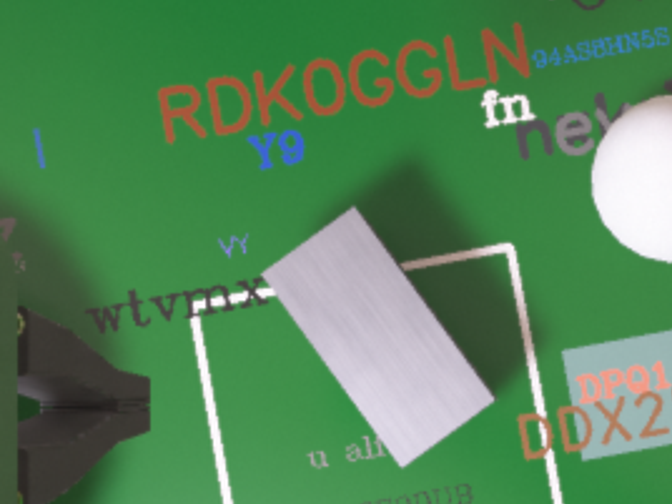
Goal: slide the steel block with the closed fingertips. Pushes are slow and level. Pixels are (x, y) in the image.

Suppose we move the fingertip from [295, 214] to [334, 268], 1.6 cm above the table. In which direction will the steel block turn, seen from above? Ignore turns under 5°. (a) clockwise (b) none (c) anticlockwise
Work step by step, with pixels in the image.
In the image, it goes mostly down.
The center of mass is at [384, 338].
The push's line passes through the center of mass.
Pushing down, through the center of mass, slides it with almost no turn.
Answer: b
